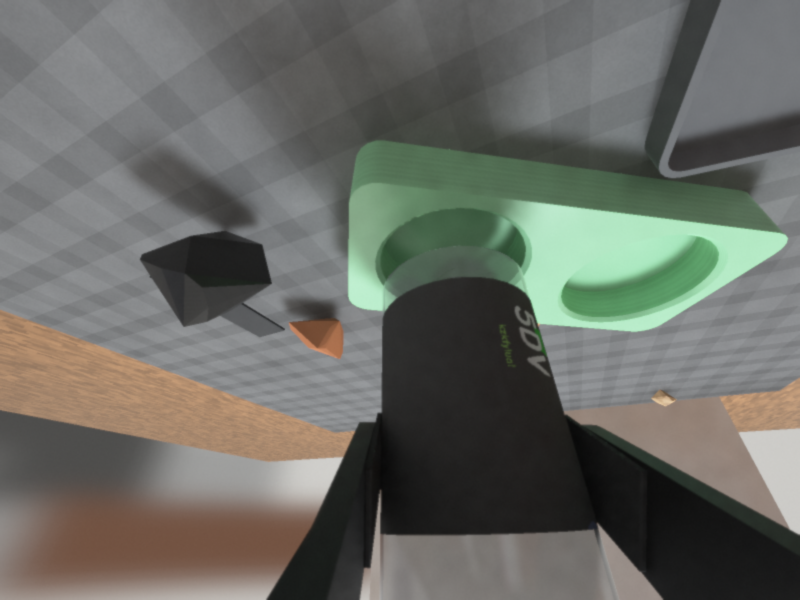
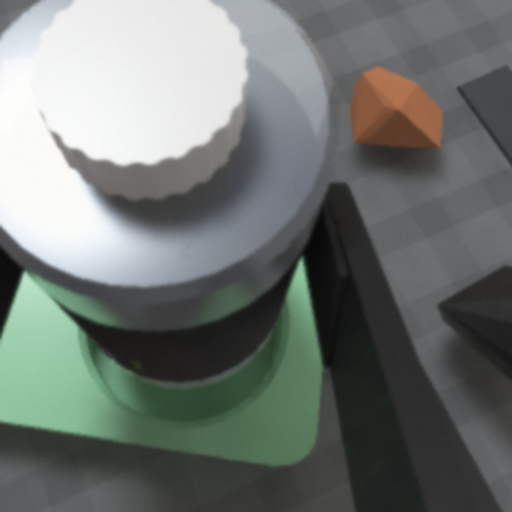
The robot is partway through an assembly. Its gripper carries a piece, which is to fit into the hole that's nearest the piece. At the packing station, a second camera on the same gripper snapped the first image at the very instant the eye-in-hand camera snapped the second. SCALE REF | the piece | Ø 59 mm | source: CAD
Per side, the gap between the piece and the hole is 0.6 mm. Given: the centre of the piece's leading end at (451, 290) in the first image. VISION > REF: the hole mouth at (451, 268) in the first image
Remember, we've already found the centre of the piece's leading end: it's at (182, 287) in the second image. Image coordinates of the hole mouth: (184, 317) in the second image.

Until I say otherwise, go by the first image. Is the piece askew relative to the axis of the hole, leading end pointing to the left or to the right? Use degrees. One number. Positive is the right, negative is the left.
-2
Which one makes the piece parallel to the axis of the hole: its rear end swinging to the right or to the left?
left
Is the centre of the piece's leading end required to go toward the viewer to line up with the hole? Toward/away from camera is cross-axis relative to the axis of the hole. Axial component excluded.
yes
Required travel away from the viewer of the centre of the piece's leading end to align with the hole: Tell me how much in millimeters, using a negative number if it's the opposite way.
-8
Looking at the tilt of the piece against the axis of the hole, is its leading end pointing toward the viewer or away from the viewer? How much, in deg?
0°
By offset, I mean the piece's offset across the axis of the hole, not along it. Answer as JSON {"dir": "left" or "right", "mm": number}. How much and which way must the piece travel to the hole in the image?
{"dir": "right", "mm": 1}
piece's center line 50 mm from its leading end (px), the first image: (467, 408)
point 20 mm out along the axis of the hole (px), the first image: (455, 308)
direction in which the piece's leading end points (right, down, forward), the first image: [-0.03, -0.83, 0.56]
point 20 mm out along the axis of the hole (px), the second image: (183, 301)
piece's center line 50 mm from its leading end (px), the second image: (171, 231)
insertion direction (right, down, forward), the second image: [-0.02, 0.37, 0.93]
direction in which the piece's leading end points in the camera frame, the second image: [0.01, 0.37, 0.93]
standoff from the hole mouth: 6 mm
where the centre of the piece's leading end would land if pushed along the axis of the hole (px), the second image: (183, 292)
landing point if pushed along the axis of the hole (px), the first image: (450, 279)
